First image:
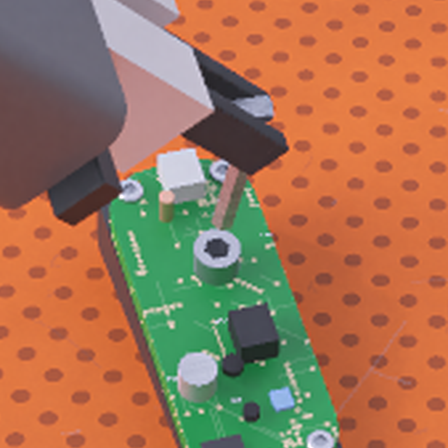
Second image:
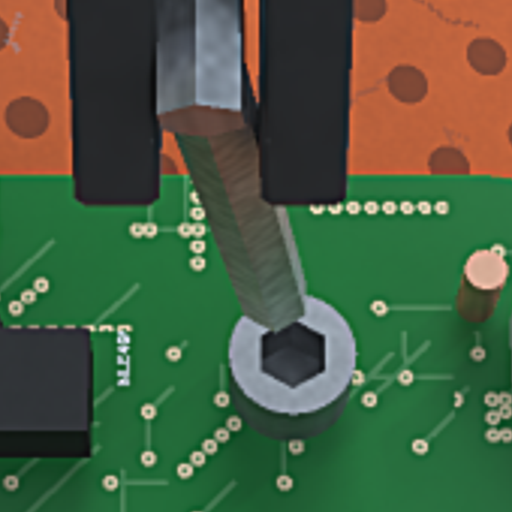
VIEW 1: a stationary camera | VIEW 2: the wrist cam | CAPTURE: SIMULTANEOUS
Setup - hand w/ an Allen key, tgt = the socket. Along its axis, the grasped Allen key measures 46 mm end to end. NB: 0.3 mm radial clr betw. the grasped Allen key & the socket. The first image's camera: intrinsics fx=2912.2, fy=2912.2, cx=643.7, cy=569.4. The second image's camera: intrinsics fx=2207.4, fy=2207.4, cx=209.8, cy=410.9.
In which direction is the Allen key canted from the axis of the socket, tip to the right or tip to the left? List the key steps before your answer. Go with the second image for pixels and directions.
Tip at (275, 299)
30 mm back along its center line: (229, 160)
If it were straight, that would be at (290, 111)
The difference has a component of 55.5 px to the left
At about 17.43 px/mm, that's 55.5 / 17.43 = 3.2 mm
Its back end leans asin(3.2 / 30) = 6° that way, so its tip points to the right
Answer: Right
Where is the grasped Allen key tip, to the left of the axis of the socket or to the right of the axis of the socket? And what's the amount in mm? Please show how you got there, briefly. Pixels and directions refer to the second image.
Tip at (275, 299), socket at (292, 353)
Gap along the axis ≈ 12.0 mm
Pushed straight in, it lands at (271, 356)
Its miss has a component of 21.3 px to the left
Scale that way ≈ 13.24 px/mm
Offset = 21.3 / 13.24 = 1.6 mm
Answer: Left, 1.6 mm
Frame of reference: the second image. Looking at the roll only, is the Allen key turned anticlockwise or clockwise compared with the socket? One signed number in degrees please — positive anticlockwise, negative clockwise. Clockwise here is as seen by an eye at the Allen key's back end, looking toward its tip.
0
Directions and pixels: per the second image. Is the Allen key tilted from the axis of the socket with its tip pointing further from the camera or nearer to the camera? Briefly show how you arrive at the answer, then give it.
Tip at (275, 299)
30 mm back along its center line: (229, 160)
If it were straight, that would be at (290, 111)
The difference has a component of 51.5 px nearer to the camera
At about 15.89 px/mm, that's 51.5 / 15.89 = 3.2 mm
Its back end leans asin(3.2 / 30) = 6° that way, so its tip points further from the camera
Answer: Further
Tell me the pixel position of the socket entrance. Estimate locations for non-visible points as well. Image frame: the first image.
(217, 248)
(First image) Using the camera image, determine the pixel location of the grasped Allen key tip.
(222, 221)
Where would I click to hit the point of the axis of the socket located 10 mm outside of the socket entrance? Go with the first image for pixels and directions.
(218, 220)
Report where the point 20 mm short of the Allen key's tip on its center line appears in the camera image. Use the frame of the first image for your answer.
(237, 172)
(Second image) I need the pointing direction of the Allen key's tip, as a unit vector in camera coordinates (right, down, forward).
[0.12, 0.22, 0.97]
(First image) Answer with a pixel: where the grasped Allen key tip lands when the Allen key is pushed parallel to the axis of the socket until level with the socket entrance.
(220, 254)
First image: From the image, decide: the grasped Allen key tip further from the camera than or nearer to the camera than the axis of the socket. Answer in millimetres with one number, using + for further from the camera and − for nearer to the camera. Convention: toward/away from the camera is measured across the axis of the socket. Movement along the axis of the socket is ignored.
-1.5
